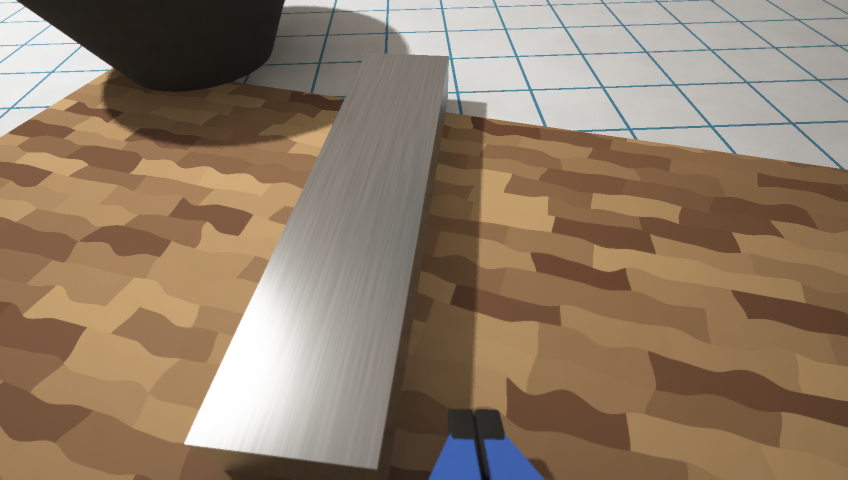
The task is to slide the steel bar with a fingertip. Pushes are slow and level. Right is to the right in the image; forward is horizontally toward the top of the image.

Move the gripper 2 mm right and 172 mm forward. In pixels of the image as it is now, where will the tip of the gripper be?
(450, 82)

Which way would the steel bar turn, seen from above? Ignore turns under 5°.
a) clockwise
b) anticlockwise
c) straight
c
